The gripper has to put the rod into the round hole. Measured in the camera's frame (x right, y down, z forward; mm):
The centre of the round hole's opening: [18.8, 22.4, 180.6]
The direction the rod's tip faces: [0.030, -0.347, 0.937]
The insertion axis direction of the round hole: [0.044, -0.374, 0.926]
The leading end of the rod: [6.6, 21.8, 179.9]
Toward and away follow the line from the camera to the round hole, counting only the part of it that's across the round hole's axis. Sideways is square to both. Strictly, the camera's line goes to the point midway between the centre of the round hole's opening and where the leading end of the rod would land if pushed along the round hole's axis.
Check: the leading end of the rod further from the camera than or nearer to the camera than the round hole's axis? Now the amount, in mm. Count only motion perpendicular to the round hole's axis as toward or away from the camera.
nearer, 1.6 mm
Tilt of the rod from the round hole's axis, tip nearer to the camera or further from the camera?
further
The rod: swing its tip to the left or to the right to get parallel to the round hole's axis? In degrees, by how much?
right, 1 degree
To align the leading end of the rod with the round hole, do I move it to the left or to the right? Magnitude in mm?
right, 12.0 mm
